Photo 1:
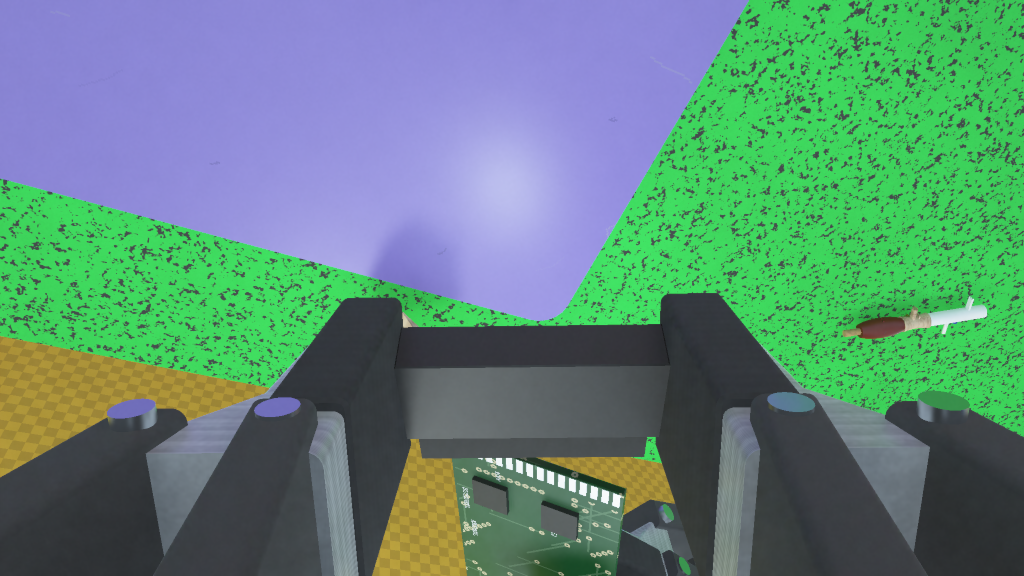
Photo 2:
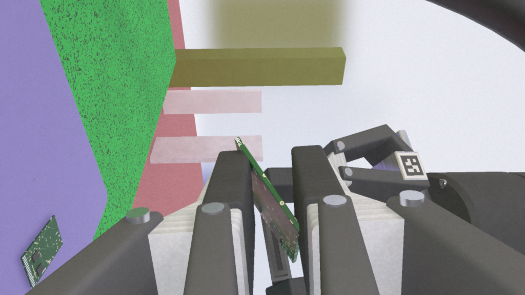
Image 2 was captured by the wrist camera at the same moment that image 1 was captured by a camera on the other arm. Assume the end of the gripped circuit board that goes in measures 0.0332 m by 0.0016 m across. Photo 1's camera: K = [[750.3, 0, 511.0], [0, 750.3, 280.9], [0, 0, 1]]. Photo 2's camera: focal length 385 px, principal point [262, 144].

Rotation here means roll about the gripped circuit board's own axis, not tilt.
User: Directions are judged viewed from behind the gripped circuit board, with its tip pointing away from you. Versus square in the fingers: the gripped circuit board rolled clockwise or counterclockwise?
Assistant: counterclockwise
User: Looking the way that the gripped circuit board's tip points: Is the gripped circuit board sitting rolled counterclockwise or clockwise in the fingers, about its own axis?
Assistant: counterclockwise
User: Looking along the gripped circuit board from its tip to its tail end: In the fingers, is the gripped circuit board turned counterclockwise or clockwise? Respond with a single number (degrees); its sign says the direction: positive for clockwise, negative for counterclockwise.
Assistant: 30
